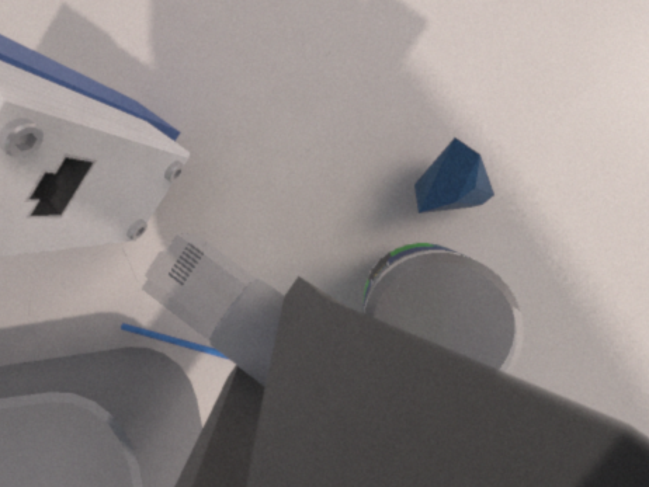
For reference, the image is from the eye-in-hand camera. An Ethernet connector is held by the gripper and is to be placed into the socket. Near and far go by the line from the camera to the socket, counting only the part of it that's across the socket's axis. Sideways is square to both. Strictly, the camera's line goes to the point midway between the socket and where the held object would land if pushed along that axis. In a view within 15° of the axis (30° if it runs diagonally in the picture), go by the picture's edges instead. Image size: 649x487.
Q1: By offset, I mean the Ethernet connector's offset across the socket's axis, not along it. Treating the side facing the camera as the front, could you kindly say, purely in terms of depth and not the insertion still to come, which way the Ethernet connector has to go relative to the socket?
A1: Toward the front
